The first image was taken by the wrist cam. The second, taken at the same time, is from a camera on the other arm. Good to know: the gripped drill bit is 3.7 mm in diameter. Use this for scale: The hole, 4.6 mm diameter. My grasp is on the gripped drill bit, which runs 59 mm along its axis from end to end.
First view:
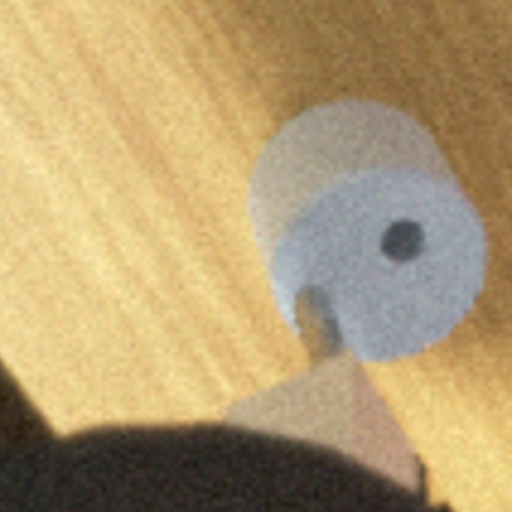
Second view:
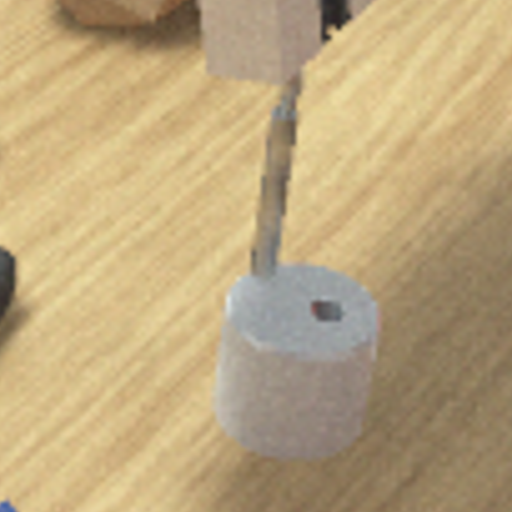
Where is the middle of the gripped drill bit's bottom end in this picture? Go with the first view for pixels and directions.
(310, 302)
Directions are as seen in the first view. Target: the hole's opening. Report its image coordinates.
(403, 242)
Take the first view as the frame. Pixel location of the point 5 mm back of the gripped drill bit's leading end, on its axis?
(317, 325)
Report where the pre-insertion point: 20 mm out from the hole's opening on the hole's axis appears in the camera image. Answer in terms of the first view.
(451, 337)
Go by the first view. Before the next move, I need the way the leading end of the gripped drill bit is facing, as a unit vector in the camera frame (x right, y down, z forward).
[-0.24, -0.33, 0.92]
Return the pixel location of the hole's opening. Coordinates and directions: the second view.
(328, 310)
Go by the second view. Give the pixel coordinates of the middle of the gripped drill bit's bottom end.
(262, 272)
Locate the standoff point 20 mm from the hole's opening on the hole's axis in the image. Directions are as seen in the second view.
(348, 191)
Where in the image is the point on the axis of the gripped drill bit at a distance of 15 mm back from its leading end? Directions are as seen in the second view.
(275, 183)
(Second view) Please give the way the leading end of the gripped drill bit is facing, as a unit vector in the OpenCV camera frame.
[-0.01, 0.80, 0.60]
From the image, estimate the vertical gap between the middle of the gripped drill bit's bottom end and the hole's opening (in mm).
1.5
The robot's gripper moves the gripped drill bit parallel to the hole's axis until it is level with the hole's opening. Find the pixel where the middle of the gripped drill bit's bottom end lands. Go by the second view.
(261, 281)
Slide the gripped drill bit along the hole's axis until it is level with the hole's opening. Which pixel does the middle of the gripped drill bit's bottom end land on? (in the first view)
(308, 295)
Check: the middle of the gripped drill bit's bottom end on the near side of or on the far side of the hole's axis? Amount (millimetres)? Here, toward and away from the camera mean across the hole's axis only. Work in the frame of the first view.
1.1 mm to the far side
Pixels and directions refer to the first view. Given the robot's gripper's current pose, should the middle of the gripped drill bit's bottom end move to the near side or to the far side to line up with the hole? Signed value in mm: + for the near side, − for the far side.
1.1
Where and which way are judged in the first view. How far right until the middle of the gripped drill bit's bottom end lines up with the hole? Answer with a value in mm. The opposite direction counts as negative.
10.5
